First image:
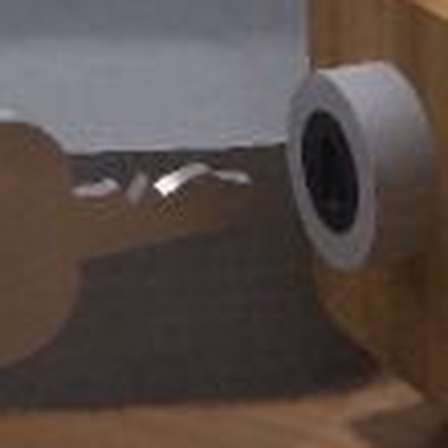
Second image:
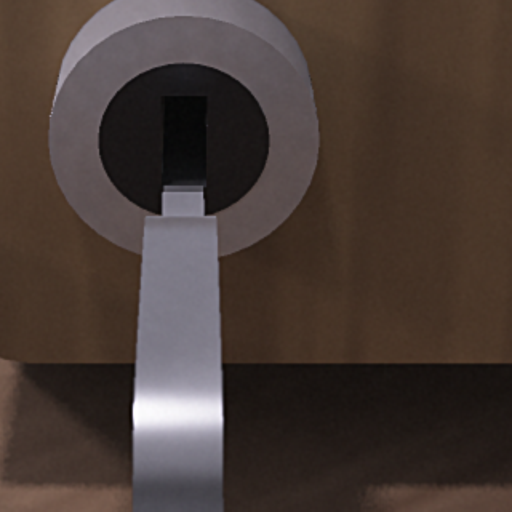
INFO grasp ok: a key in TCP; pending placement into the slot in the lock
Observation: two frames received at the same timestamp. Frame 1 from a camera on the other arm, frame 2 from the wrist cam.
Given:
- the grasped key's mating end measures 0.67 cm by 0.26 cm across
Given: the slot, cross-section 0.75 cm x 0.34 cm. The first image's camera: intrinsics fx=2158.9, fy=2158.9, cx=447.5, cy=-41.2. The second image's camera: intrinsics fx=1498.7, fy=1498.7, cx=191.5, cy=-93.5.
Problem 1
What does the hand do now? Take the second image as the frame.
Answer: It's lined up and straight, so guide it straight in.
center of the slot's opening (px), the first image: (329, 171)
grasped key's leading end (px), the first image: (247, 186)
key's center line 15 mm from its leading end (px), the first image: (103, 215)
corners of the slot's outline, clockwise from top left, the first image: (321, 131), (336, 142), (337, 212), (322, 200)
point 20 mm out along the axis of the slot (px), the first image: (142, 209)
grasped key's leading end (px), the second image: (183, 198)
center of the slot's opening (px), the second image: (183, 141)
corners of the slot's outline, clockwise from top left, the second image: (160, 95), (206, 95), (206, 187), (161, 187)
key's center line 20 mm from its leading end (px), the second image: (181, 374)
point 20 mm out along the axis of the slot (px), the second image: (182, 288)
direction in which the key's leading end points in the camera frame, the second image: [0.00, -0.30, 0.95]
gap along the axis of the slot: 9.0 mm
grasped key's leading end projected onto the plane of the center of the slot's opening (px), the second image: (184, 139)
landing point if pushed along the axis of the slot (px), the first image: (329, 170)
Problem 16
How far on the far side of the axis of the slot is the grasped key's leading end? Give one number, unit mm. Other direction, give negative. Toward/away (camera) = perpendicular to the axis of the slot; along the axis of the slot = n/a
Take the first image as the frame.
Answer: -0.1
